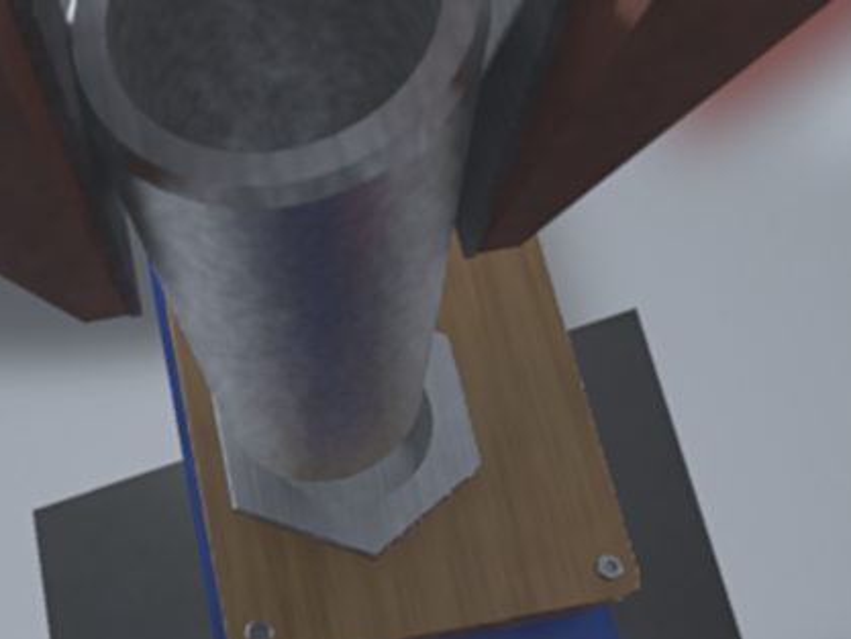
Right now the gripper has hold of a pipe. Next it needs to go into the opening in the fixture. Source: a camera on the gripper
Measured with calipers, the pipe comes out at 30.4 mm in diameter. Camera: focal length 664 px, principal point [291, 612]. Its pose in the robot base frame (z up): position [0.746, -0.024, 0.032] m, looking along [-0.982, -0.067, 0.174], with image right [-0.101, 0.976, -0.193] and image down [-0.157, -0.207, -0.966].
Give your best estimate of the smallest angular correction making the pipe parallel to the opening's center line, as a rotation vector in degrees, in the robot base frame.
[0, 0, 9]
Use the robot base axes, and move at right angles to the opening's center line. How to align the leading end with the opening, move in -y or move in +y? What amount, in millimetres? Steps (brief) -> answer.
Move right ≈ 4.9 mm, along [-0.13, 0.91, -0.38]
Move away from the camera ≈ 3.9 mm, along [-0.05, 0.38, 0.92]
y: 4.9 × 0.91 + 3.9 × 0.38 = 5.9 mm
Answer: +y, 5.9 mm
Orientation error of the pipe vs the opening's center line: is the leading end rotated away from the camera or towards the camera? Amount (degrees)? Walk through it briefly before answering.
Leading end at [320, 384]
50 mm back along its center line: [277, 61]
If it were straight, that would be at [375, 38]
The difference has a component of 34.0 px towards the camera
At about 10.92 px/mm, that's 34.0 / 10.92 = 3.1 mm
Its rear end leans asin(3.1 / 50) = 4° that way, so its leading end points away from the camera
Answer: Away, 4 degrees
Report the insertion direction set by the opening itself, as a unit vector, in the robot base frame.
[-0.99, -0.14, 0.00]
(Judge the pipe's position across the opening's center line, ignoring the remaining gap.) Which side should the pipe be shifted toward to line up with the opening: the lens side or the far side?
the far side
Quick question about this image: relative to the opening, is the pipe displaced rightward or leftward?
It's displaced leftward.
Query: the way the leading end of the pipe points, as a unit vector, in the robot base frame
[-1.00, 0.01, 0.01]
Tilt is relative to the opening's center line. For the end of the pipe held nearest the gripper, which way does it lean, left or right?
left
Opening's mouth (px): [344, 418]
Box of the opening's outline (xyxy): [255, 337, 432, 503]
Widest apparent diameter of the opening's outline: 178 px
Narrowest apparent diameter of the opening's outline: 164 px
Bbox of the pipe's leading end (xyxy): [221, 292, 423, 481]
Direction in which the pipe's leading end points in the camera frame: [0.11, 0.15, 0.98]
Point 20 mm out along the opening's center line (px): [361, 353]
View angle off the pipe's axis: 28 degrees
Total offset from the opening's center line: 6.3 mm
